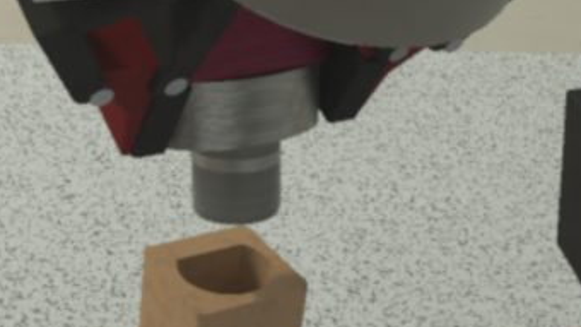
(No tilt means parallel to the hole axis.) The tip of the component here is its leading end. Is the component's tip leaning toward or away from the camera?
It's leaning toward the camera.
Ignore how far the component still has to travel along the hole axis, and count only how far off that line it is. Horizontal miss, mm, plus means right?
1 mm
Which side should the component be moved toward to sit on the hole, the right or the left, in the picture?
left
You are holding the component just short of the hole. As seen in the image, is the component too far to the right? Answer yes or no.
Yes
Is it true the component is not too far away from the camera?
Yes
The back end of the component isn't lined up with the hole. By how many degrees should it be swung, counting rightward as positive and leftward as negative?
+6°
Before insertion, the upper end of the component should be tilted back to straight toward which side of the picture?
Right
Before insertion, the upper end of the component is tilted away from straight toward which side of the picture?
Left
